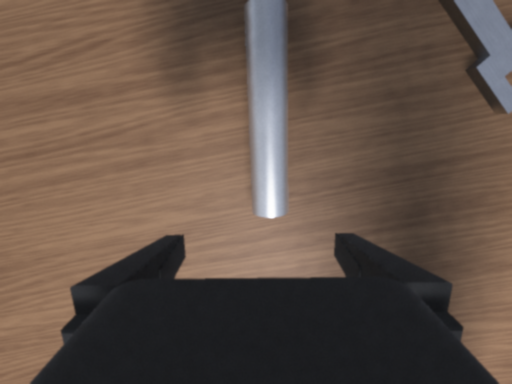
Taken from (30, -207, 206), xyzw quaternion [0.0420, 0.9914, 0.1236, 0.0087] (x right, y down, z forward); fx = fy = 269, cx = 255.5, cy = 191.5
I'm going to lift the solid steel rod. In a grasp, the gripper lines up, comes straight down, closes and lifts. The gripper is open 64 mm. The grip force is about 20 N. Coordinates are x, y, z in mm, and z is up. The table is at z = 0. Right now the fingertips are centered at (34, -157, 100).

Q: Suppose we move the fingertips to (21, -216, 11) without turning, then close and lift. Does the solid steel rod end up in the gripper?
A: Yes.

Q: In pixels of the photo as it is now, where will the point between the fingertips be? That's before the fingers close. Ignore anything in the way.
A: (269, 109)

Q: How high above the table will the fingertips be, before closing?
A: 11 mm
